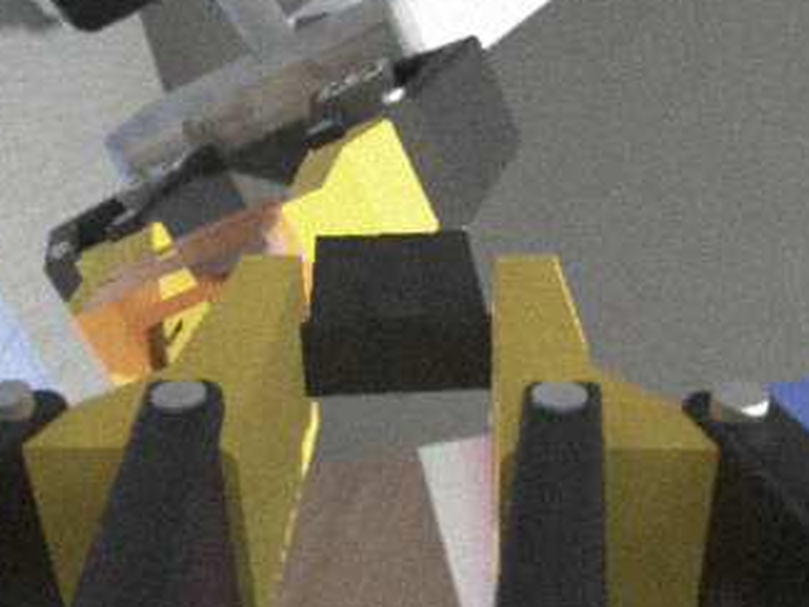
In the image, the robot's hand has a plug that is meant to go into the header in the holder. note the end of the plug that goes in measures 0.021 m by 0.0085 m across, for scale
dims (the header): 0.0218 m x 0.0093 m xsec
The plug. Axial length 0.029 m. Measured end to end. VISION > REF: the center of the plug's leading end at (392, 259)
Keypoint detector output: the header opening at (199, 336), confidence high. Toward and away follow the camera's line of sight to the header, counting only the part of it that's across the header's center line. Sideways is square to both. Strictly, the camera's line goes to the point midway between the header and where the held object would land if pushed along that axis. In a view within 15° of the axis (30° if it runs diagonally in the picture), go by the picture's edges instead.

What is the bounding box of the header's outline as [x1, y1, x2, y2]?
[121, 283, 276, 388]
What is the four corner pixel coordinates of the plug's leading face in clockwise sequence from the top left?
(315, 234), (466, 228), (466, 284), (319, 290)
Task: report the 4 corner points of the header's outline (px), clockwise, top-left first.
(121, 338), (247, 283), (276, 335), (153, 388)
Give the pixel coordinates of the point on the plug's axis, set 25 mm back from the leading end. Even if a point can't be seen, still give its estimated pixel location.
(398, 342)
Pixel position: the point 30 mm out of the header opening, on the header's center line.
(152, 430)
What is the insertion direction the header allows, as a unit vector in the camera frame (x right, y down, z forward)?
[-0.02, -0.43, 0.90]
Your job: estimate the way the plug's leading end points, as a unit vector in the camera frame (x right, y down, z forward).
[-0.07, -0.49, 0.87]
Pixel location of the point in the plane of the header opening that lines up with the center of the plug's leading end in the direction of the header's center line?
(393, 243)
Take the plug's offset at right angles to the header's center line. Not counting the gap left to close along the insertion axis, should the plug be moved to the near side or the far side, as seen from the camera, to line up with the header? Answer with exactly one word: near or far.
far
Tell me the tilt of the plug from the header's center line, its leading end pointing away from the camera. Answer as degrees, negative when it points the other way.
-3
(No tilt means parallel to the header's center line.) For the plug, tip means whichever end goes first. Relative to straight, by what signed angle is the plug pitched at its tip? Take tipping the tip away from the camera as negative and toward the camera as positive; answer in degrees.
+3°
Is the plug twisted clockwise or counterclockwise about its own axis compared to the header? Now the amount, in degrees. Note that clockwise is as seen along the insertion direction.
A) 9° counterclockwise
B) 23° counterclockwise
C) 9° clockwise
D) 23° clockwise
D
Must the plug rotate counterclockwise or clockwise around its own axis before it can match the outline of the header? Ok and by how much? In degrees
counterclockwise, 23°
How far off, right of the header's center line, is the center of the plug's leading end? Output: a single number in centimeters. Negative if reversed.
2.3
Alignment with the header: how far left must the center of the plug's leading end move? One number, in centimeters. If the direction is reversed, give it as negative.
2.3
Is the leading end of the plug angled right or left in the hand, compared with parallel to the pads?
left
